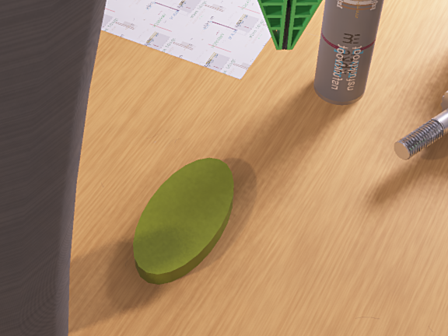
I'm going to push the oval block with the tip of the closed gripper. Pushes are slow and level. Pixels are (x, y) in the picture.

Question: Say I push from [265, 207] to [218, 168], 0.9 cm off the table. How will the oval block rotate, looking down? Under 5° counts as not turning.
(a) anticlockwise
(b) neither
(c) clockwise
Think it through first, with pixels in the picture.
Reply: In the picture, it goes mostly left.
The center of mass is at [185, 217].
The push's line passes above the center of mass.
Pushing left, above the center of mass, turns it counterclockwise.
Answer: a
